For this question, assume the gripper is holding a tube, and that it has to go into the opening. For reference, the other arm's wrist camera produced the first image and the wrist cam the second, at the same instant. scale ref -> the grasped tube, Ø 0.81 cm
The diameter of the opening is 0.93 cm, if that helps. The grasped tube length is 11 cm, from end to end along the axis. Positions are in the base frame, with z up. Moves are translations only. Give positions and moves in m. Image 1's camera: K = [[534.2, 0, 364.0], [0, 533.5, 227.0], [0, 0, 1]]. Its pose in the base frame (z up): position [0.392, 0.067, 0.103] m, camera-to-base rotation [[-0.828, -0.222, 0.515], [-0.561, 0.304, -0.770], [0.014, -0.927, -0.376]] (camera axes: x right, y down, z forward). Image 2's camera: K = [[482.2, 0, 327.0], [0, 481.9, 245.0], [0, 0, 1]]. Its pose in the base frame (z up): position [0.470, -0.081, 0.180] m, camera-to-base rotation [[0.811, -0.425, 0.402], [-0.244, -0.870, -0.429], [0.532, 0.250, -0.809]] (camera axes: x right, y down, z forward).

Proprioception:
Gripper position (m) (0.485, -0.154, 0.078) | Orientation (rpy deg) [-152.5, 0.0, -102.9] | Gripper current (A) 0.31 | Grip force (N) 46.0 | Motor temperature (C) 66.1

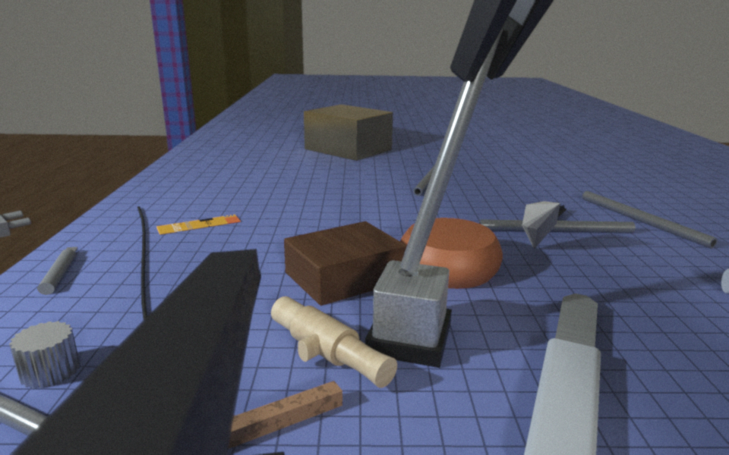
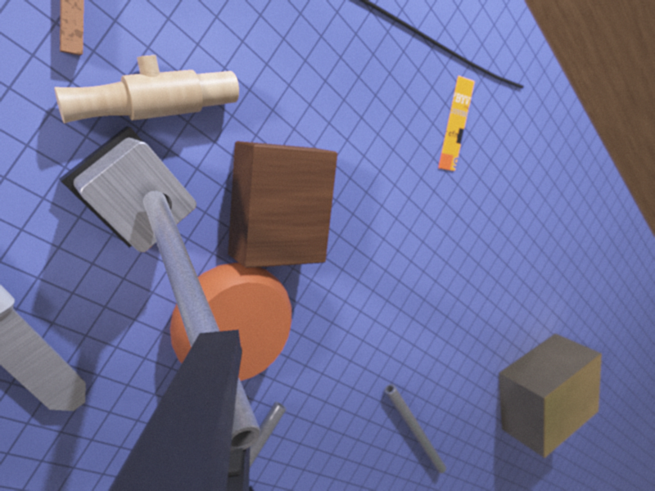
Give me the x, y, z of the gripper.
(0.485, -0.154, 0.078)
